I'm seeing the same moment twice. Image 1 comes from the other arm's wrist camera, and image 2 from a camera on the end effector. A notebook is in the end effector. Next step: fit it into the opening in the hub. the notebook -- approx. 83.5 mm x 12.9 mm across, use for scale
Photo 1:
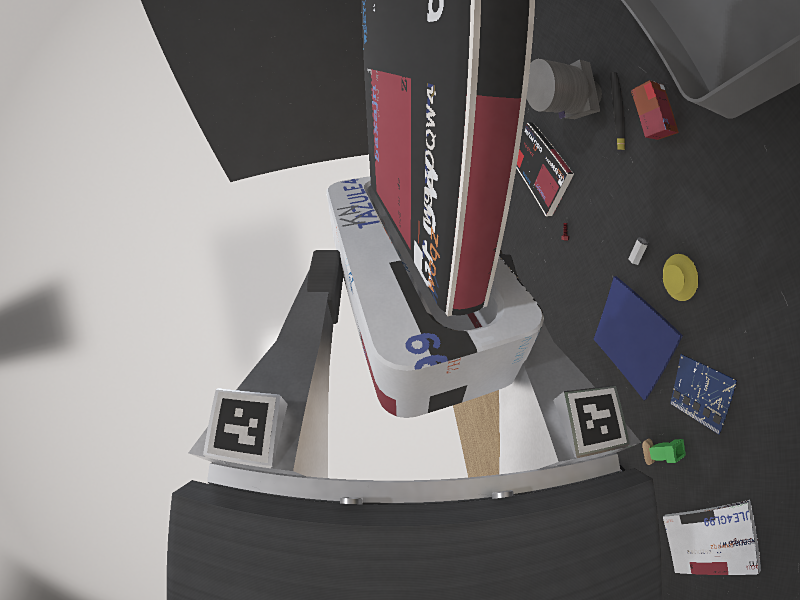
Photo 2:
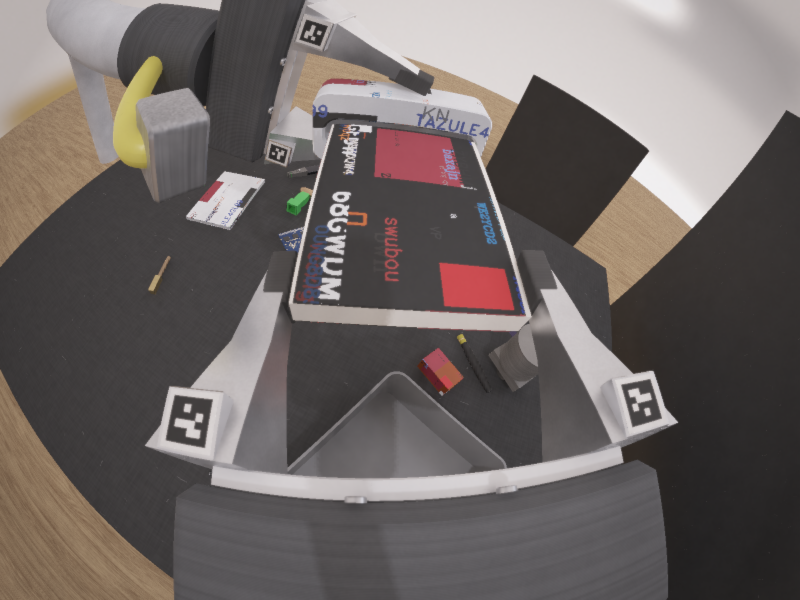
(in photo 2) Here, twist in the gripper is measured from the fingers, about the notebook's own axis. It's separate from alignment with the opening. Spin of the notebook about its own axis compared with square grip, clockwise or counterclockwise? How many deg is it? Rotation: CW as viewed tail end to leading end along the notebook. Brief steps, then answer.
Across its leading end, its midline runs from (330, 132) to (471, 149)
Square in the fingers, that would run from (330, 140) to (473, 142)
So it's rolled about 7° clockwise
Answer: Clockwise, 7°
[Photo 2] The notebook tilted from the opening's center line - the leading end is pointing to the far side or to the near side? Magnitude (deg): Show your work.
If it were straight, the notebook would be seen about 29° from end-on
It's seen about 29° from end-on
Its tail end leans 29 - 29 = 0°
Answer: 0°
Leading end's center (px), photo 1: (414, 226)
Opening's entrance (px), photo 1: (417, 228)
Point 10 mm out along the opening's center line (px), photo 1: (418, 201)
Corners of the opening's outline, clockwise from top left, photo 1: (363, 181), (403, 176), (509, 314), (443, 332)
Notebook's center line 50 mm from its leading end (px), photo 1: (415, 72)
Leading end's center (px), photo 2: (402, 139)
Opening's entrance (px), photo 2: (401, 140)
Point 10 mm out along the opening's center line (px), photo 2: (401, 148)
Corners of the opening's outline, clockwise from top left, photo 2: (325, 119), (478, 139), (469, 163), (324, 146)
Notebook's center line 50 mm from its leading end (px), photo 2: (406, 191)
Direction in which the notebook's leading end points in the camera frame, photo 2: [-0.03, -0.84, 0.53]
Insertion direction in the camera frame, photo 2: [-0.02, -0.84, 0.53]
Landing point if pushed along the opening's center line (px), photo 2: (402, 138)
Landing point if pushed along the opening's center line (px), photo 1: (414, 227)
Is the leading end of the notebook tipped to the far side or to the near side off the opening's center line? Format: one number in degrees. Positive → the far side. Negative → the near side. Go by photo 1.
0
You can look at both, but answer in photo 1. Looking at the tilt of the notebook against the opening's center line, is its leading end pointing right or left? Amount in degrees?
0°
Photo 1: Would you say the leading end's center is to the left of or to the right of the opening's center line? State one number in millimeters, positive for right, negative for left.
-1.1
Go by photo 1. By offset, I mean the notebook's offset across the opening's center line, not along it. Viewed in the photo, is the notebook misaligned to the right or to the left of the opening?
Left
